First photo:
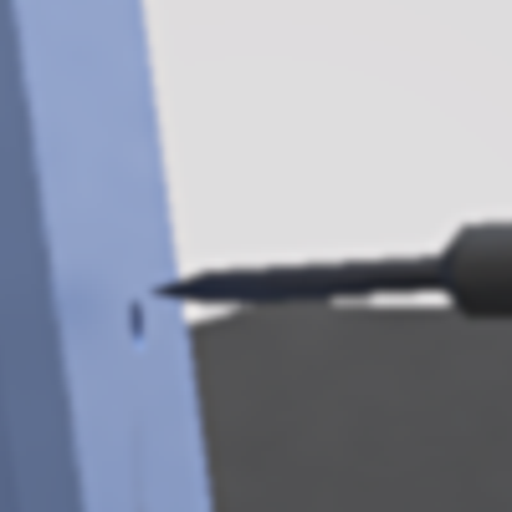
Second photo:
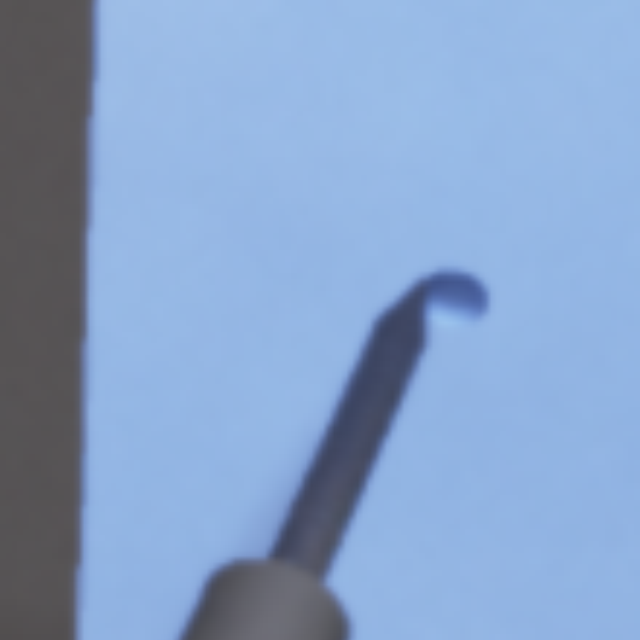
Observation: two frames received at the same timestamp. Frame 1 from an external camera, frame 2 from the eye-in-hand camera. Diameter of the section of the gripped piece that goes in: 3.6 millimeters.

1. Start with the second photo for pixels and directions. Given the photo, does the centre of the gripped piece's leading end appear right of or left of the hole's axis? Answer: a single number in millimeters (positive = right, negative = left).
-2.1
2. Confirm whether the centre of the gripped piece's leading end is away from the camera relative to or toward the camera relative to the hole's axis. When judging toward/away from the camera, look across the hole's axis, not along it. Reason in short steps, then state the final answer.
The second photo: tip at (423, 280), hole at (453, 298)
The first photo: tip at (153, 291), hole at (137, 324)
Let g be the gap along the axis, d the offset away from the second photo's camera, and s the offset to the right in the second photo
s ≈ -2.1 mm
In the second photo it looks -0.8 mm out along the axis: 0.65 g + 0.76 d + 0.01 s = -0.8
In the first photo it looks 1.7 mm out along the axis: 0.96 g + 0.03 d + 0.27 s = 1.7
Solving: g = 2.5 mm, d = -3.1 mm
=> toward
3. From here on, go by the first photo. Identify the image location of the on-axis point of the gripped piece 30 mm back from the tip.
(464, 272)
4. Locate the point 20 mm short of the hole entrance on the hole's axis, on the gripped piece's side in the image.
(346, 305)
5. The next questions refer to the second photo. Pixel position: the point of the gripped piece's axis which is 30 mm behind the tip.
(278, 610)
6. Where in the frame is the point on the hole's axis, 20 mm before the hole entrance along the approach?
(410, 514)
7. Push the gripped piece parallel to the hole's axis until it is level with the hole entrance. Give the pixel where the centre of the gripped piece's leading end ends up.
(429, 255)
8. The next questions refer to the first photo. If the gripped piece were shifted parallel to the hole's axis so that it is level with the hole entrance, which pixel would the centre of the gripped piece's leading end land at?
(127, 294)
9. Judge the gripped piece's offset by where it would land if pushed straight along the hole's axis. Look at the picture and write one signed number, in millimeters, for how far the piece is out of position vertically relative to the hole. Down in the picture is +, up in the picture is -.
-2.9 mm
